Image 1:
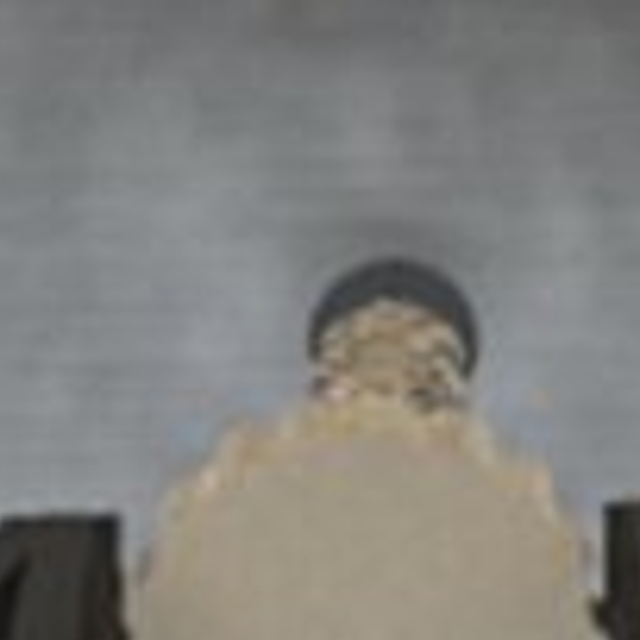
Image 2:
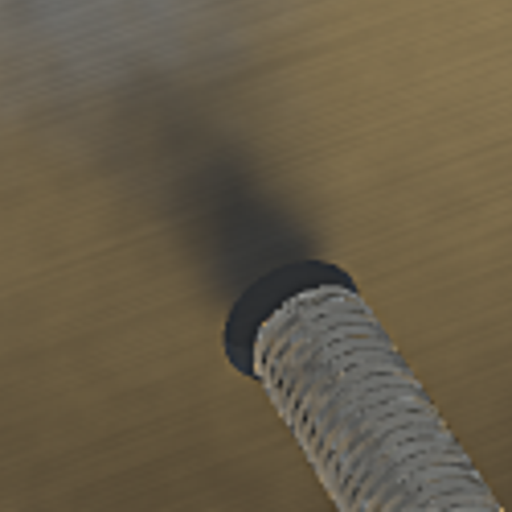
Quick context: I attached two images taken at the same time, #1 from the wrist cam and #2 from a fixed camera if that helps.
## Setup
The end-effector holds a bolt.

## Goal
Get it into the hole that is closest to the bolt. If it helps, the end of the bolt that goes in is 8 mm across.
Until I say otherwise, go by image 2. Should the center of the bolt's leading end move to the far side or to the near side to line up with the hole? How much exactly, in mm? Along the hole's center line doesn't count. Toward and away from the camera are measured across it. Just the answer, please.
far side, 1 mm

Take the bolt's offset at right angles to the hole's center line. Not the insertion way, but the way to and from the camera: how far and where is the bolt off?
1 mm too close to the camera

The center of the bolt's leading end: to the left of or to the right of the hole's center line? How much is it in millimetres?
0 mm
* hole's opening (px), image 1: [393, 342]
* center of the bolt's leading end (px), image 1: [390, 376]
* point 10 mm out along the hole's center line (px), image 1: [395, 389]
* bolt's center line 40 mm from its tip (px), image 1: [368, 611]
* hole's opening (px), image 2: [292, 321]
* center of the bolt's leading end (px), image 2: [310, 337]
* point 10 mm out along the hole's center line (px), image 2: [348, 418]
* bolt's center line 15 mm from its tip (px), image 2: [405, 486]
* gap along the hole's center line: 3 mm
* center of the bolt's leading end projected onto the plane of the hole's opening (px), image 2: [293, 307]
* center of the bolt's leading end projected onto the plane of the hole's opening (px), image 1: [390, 361]
